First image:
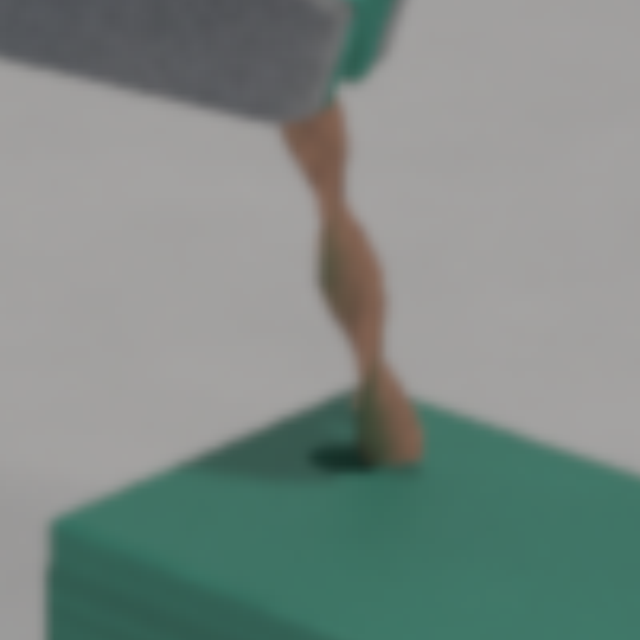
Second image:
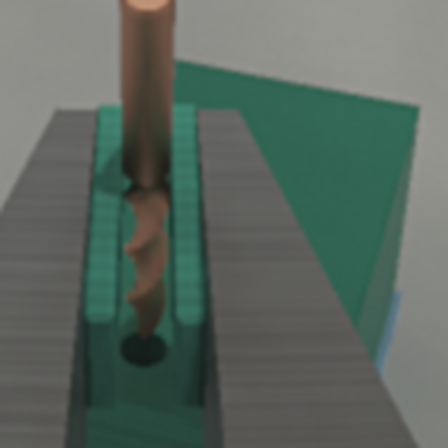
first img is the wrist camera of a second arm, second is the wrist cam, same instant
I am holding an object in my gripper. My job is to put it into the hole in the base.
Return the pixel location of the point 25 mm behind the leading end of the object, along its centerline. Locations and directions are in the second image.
(146, 206)
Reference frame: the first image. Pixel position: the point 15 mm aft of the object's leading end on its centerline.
(341, 242)
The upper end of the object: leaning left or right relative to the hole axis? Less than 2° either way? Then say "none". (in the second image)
none
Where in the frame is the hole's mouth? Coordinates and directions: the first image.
(346, 459)
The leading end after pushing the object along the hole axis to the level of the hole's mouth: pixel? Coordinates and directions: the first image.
(393, 469)
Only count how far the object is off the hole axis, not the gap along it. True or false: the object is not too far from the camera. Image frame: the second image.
False
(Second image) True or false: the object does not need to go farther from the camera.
True
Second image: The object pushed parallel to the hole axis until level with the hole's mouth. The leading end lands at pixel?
(145, 324)
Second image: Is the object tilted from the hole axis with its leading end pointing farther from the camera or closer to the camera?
Farther
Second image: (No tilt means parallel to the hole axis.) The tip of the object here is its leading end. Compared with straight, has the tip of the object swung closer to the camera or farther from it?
farther
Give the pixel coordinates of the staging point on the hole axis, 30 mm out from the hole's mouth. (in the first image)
(365, 23)
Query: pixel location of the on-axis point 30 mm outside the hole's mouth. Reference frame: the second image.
(144, 136)
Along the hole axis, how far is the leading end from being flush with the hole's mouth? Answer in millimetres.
0.8 mm
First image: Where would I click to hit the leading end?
(394, 458)
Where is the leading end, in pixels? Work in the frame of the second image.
(145, 319)
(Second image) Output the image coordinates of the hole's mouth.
(143, 348)
